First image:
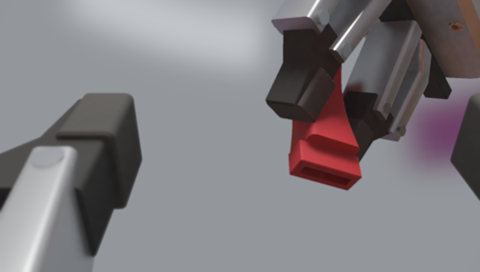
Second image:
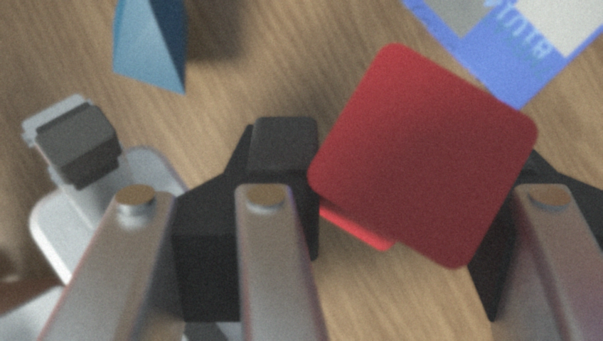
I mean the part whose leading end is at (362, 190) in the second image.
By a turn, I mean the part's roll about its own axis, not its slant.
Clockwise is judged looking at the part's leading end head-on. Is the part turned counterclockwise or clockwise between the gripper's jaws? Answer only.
Counterclockwise
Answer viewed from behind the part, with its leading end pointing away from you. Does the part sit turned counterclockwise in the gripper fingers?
No
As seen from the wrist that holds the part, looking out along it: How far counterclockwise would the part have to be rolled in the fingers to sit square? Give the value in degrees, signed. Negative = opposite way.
30.9
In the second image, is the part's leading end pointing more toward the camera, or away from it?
Away
